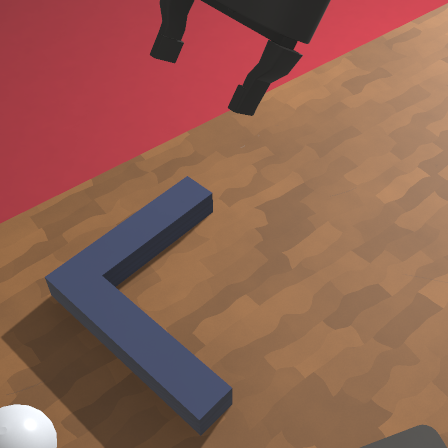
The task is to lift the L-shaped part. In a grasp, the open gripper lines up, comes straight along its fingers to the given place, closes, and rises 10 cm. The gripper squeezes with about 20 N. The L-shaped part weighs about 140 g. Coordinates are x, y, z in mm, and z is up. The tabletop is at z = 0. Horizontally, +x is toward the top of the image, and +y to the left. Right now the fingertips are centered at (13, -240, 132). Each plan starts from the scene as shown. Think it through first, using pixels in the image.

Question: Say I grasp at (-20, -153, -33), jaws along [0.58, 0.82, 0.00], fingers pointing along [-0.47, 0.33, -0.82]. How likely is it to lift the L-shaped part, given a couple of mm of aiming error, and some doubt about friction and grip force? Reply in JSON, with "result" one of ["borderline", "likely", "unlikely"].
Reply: Open fingertips: (64, 265) and (128, 305)
Their height above the table: -33 mm
Way in: a finger hits the L-shaped part at (164, 219).
Answer: {"result": "unlikely"}

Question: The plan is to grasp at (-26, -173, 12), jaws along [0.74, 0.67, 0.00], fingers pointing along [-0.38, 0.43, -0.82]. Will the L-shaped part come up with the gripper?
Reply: Open fingertips: (85, 228) and (140, 283)
Their height above the table: 12 mm
Way in: clear.
The fingers overlap it by 18 mm from their tips.
Width at the pads: 29 mm
Once gripped, the pads press on it head-on.
Weight: about 140 g
Center of mass: (140, 289)
The pads can hold that.
Answer: Yes

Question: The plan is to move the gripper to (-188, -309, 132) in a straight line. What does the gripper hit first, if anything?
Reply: Path of the gripper's tip: (199, 84) to (354, 375)
Height above the table: 132 mm to 132 mm
Nothing is in the way.
Answer: Nothing

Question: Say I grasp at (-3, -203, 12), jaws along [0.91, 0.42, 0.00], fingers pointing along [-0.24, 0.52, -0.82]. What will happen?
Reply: Open fingertips: (139, 201) and (172, 263)
Their height above the table: 12 mm
Way in: clear.
The fingers overlap it by 18 mm from their tips.
Width at the pads: 37 mm
Once gripped, the pads press on it head-on.
Weight: about 140 g
Center of mass: (140, 289)
The pads can hold that.
Answer: It's held firmly, and lifts cleanly.

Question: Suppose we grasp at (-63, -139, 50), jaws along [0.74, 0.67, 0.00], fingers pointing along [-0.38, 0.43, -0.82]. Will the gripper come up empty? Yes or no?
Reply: Open fingertips: (16, 232) and (72, 295)
Their height above the table: 50 mm
Way in: clear.
Between the pads: nothing. They close 41 mm to the side of it.
Answer: Yes

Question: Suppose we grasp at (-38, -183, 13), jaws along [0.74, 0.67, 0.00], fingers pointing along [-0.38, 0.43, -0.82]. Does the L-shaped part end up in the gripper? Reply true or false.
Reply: Open fingertips: (96, 239) and (153, 295)
Their height above the table: 13 mm
Way in: clear.
The fingers overlap it by 16 mm from their tips.
Width at the pads: 28 mm
Once gripped, the pads press on it head-on.
Weight: about 140 g
Center of mass: (140, 289)
The pads can hold that.
Answer: true

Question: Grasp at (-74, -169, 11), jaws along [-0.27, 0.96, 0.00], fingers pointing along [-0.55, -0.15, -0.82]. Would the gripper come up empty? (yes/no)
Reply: Open fingertips: (46, 323) and (148, 299)
Their height above the table: 11 mm
Way in: clear.
The fingers overlap it by 19 mm from their tips.
Width at the pads: 45 mm
Once gripped, the pads press on it head-on.
Weight: about 140 g
Center of mass: (140, 289)
The pads can hold that.
Answer: no
